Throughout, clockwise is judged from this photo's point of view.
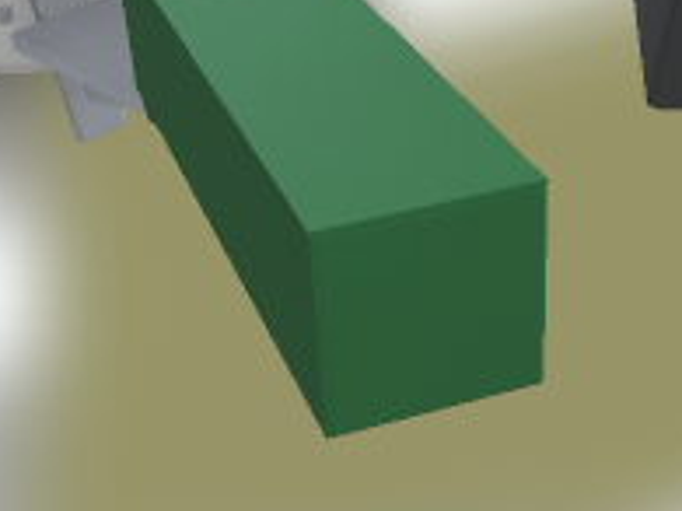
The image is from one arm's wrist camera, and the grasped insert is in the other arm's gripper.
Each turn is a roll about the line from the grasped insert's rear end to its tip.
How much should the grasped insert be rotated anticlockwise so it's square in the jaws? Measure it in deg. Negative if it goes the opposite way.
7.3

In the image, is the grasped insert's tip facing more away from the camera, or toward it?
toward
